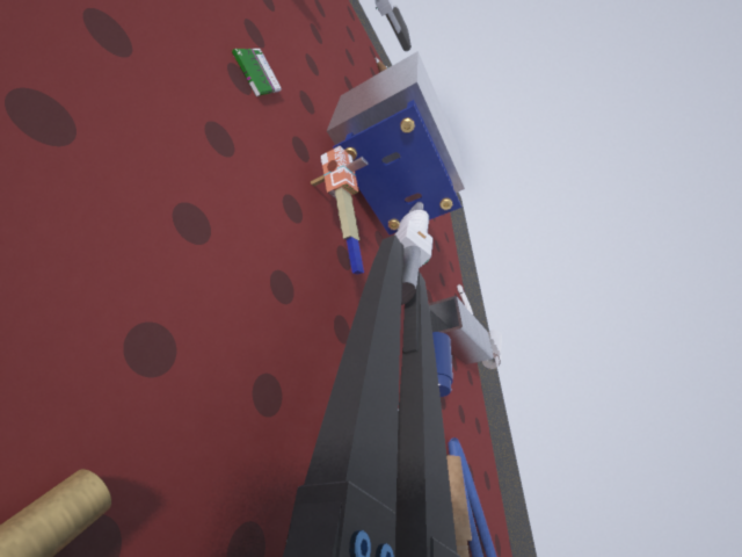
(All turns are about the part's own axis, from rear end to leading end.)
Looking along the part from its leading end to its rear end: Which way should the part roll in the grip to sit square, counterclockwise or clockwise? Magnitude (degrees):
counterclockwise, 24 deg
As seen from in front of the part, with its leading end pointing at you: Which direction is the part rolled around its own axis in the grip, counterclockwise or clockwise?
clockwise
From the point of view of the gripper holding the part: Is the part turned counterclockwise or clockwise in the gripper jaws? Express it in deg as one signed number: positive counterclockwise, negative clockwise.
24
